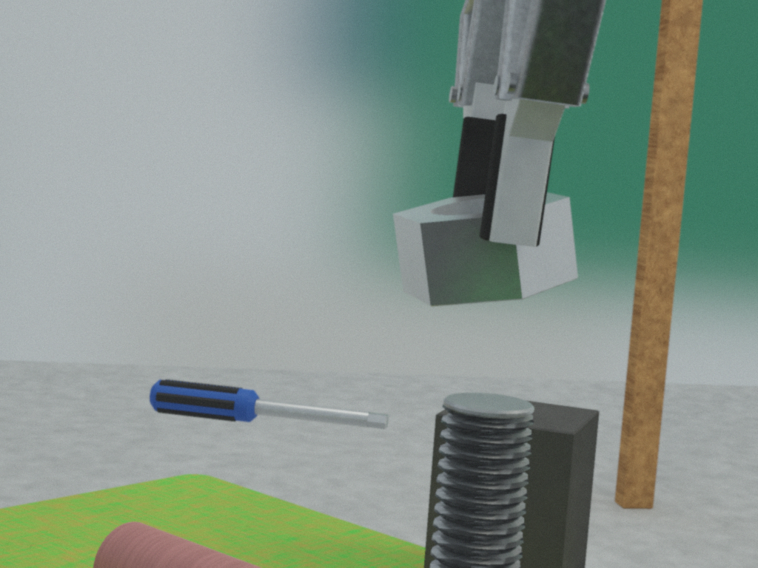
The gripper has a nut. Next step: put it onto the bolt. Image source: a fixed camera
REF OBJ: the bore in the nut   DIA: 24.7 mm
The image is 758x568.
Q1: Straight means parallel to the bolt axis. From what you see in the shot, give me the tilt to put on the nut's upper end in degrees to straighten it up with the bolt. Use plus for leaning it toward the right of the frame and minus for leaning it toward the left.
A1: 11°
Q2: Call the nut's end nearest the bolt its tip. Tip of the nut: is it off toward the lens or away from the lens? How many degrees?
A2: Away from the lens, 5°
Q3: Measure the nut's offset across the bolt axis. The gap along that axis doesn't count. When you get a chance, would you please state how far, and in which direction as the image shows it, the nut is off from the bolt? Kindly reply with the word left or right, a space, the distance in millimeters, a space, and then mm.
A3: left 2 mm
